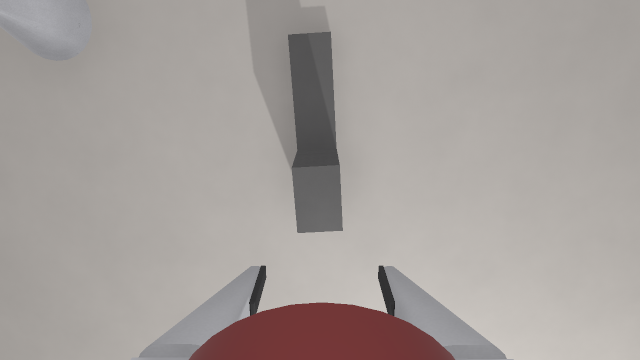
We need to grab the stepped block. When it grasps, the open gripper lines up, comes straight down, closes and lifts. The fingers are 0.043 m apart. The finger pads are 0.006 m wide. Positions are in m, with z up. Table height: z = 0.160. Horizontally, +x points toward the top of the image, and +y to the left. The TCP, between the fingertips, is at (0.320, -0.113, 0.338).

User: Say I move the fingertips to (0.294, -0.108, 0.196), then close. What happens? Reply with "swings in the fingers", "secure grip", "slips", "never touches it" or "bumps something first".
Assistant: secure grip

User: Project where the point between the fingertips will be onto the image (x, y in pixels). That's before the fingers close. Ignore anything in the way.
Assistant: (316, 202)

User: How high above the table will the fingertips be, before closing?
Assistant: 0.036 m
